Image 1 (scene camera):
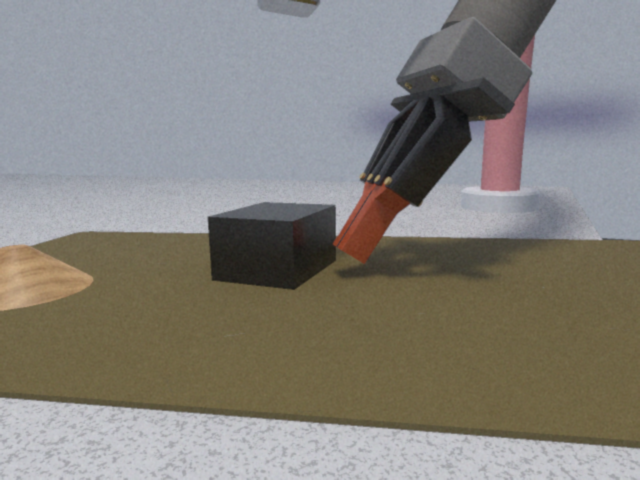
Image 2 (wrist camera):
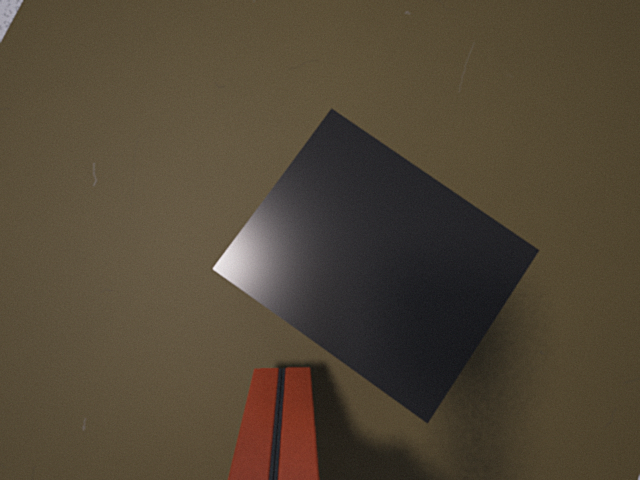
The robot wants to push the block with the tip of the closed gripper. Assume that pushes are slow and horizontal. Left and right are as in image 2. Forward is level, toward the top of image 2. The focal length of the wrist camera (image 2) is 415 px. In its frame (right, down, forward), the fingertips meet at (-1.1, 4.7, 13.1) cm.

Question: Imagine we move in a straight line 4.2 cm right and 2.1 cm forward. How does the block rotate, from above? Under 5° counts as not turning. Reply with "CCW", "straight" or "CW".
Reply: CCW
